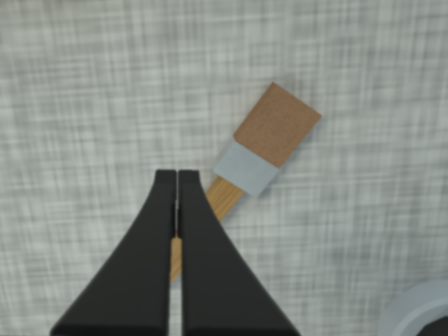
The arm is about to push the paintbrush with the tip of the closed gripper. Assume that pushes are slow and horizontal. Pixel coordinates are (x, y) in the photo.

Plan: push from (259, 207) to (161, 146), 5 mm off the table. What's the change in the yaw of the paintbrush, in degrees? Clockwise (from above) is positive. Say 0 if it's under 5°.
34
